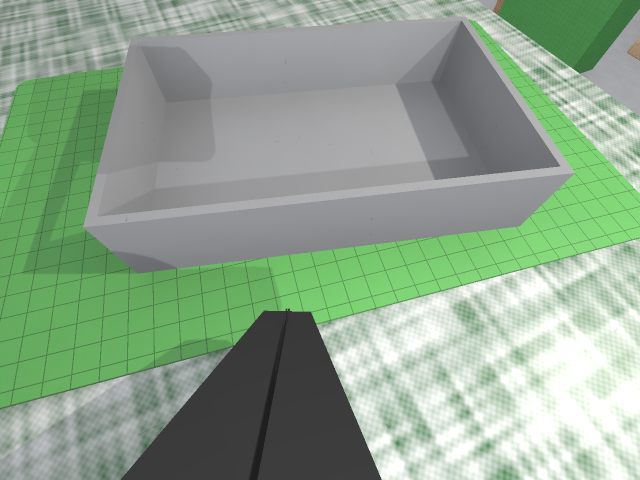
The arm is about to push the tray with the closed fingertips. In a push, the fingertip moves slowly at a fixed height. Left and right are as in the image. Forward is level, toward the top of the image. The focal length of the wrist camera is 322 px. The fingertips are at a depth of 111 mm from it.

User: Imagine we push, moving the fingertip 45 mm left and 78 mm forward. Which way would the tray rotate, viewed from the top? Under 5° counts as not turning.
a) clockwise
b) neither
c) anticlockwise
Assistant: a

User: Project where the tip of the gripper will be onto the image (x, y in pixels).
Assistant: (198, 155)

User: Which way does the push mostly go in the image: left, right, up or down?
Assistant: up
